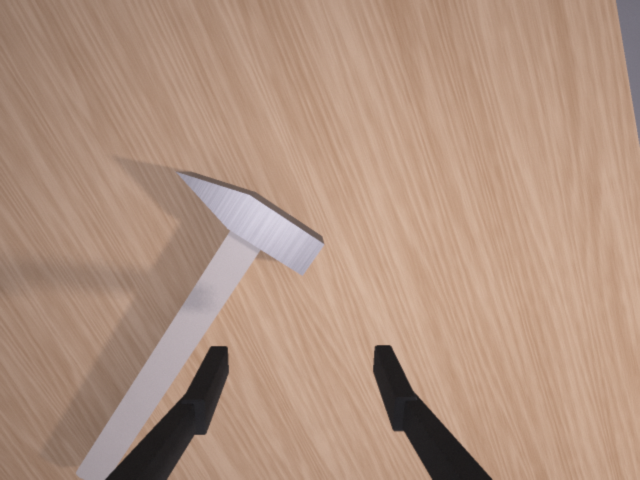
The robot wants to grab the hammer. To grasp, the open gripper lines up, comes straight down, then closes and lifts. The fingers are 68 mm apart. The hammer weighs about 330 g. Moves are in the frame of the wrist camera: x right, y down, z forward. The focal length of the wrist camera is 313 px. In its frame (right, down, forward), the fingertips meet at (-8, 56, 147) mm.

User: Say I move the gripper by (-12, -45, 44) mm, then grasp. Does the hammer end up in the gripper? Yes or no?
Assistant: No

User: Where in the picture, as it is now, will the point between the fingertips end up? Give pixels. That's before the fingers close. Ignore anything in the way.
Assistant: (286, 258)

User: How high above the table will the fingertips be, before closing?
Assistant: 14 mm
